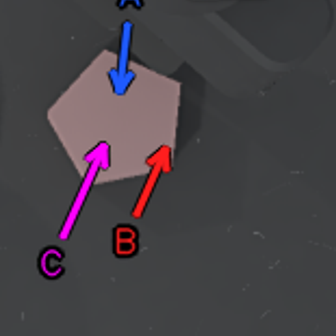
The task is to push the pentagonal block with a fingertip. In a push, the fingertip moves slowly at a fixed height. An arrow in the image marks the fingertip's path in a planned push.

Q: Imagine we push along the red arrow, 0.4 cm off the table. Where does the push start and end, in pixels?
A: From [136, 214] to [165, 149]

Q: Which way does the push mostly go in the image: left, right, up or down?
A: up

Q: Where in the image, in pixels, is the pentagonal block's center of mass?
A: [116, 121]

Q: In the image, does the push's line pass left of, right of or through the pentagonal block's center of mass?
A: Right of it

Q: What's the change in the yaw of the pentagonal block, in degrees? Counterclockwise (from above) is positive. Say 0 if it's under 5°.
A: 36
